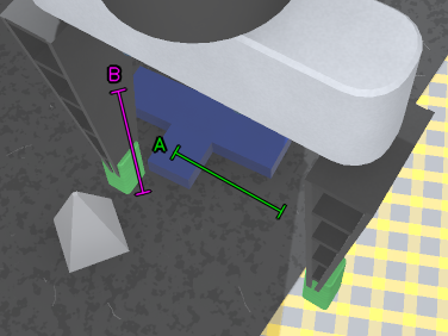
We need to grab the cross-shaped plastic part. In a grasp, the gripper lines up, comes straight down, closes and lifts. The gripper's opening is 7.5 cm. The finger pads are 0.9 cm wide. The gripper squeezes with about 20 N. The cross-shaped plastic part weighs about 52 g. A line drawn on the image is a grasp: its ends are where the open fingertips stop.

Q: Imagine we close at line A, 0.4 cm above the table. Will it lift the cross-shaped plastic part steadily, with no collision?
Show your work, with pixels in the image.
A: Open fingertips: [175, 152] and [281, 211]
Way in: a finger hits the cross-shaped plastic part at [177, 139].
Answer: No.
